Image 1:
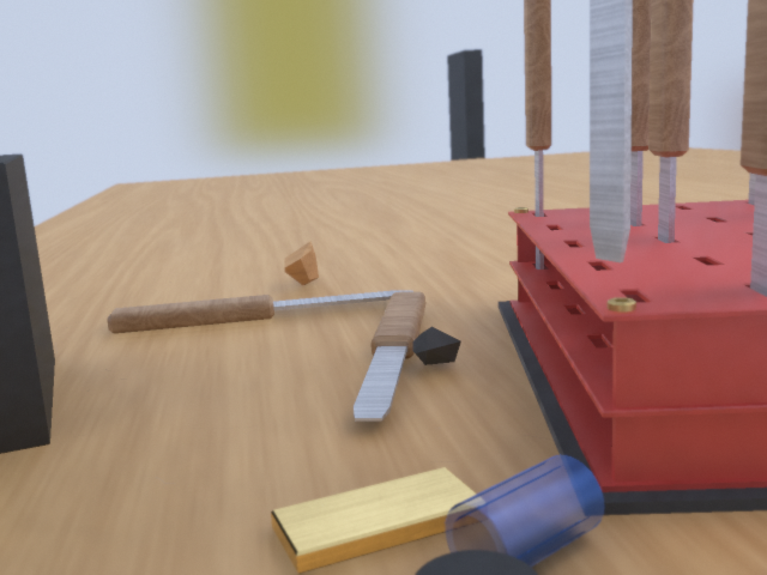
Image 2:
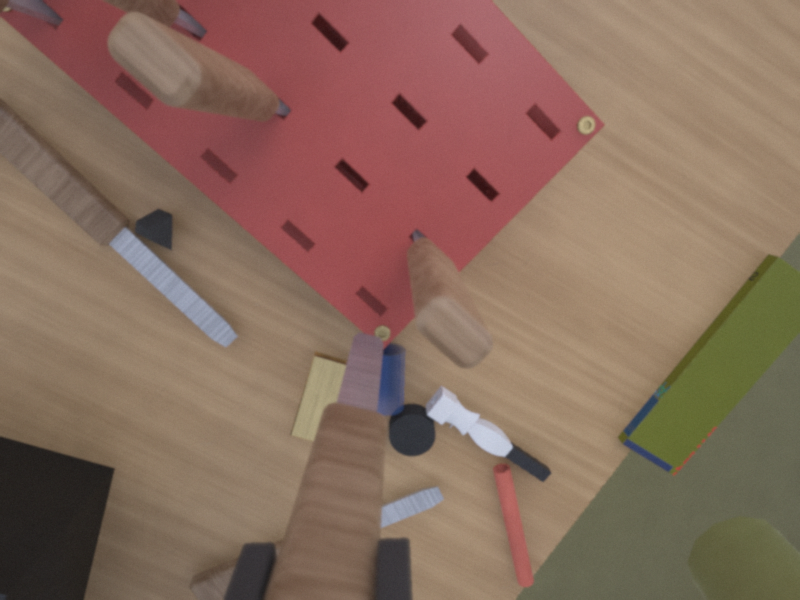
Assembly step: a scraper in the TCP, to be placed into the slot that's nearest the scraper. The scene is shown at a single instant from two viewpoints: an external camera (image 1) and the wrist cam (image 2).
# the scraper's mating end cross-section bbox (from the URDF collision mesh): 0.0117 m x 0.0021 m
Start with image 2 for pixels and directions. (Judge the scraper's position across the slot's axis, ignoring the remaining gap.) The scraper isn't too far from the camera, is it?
Yes, it is.
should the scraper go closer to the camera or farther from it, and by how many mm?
closer to the camera, 11.0 mm
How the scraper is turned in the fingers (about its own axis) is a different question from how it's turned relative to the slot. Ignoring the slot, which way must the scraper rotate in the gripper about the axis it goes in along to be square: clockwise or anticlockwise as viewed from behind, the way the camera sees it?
anticlockwise
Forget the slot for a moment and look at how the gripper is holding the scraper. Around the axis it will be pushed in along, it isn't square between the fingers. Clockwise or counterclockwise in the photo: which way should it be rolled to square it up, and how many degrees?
counterclockwise, 16.4 degrees
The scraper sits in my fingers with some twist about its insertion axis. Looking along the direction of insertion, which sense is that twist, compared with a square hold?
Clockwise
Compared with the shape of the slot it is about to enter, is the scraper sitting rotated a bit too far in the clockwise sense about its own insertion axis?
No
